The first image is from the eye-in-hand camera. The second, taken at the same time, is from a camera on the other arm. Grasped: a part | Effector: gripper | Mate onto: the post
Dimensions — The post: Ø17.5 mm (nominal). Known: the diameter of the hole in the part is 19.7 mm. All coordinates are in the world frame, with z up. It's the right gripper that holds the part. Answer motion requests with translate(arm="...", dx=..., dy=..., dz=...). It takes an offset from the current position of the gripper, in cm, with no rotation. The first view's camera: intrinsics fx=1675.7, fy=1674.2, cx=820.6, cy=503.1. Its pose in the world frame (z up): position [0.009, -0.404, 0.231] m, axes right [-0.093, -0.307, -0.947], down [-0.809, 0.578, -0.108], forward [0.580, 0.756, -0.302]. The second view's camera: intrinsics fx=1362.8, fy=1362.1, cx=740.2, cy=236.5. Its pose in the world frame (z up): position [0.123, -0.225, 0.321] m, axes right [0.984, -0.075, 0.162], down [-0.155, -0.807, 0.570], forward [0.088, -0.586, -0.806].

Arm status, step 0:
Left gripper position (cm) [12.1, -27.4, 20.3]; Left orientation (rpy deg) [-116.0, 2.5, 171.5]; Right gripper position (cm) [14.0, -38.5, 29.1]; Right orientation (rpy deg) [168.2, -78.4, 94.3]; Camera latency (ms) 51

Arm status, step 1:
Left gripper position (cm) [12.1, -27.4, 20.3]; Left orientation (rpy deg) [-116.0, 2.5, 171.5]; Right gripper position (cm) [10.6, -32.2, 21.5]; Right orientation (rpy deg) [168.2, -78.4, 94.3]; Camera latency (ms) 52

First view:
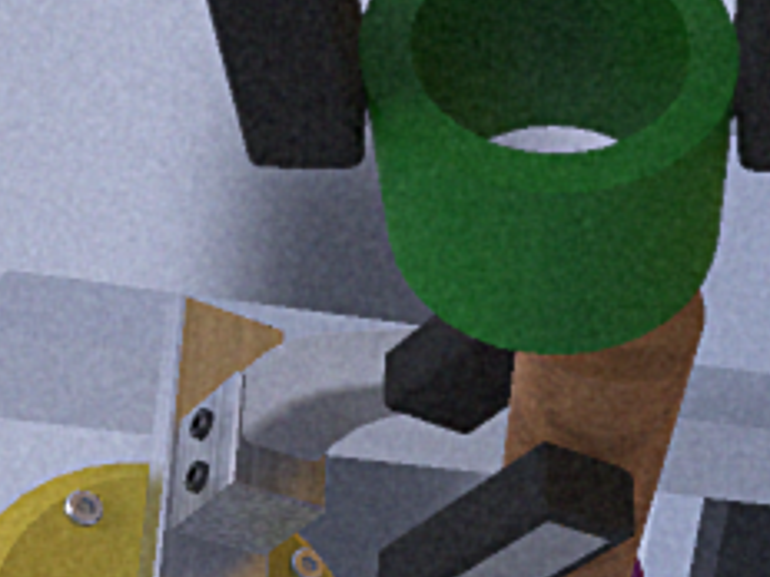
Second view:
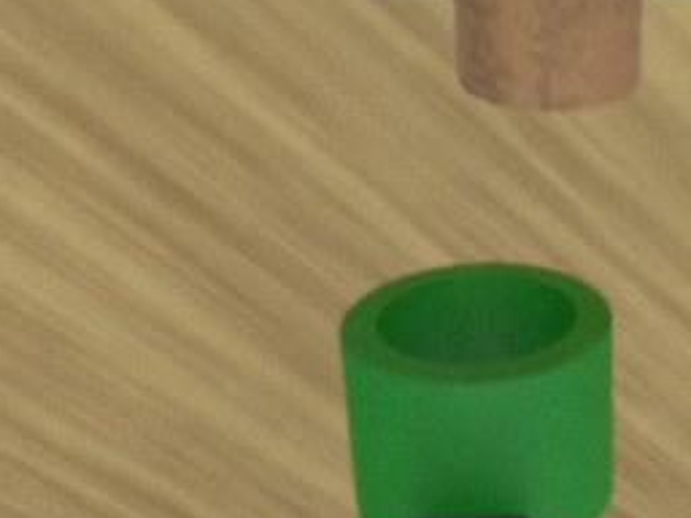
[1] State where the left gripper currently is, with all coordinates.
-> [12.1, -27.4, 20.3]
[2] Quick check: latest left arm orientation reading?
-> [-116.0, 2.5, 171.5]
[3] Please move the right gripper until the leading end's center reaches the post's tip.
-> translate(arm="right", dx=1.1, dy=2.0, dz=-1.0)
